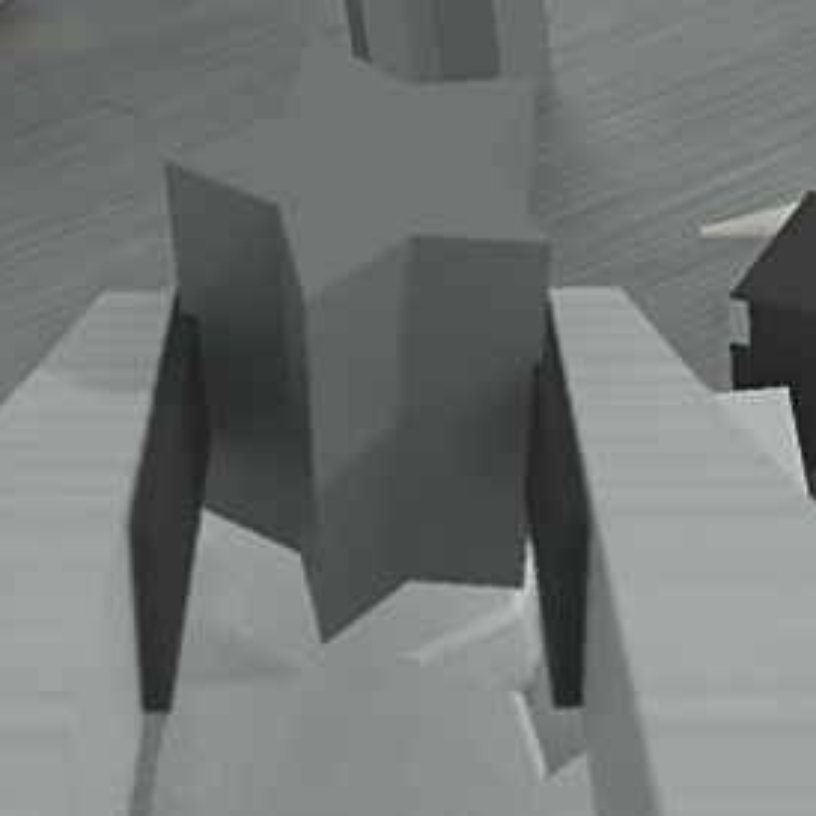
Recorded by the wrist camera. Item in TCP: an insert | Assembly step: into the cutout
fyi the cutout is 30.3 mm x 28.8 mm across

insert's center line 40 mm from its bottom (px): [374, 175]
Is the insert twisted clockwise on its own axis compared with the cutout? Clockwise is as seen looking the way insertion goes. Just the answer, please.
no
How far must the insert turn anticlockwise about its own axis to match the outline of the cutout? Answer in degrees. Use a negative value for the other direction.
-2.0
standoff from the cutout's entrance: 14.3 mm
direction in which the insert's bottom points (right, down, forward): [-0.01, 0.66, 0.76]
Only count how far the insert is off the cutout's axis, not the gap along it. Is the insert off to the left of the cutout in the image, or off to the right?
It's off to the left.
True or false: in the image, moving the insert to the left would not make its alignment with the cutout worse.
False
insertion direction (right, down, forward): [0.13, 0.80, 0.58]
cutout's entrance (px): [598, 640]
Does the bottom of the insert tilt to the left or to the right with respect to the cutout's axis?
left
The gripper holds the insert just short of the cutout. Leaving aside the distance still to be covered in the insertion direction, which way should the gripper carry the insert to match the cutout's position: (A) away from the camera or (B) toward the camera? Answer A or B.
B
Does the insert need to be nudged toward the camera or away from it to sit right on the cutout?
Toward it
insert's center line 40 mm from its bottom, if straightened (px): [303, 109]
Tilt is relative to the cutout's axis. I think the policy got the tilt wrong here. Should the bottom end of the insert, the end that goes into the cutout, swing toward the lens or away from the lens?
toward
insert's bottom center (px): [378, 507]
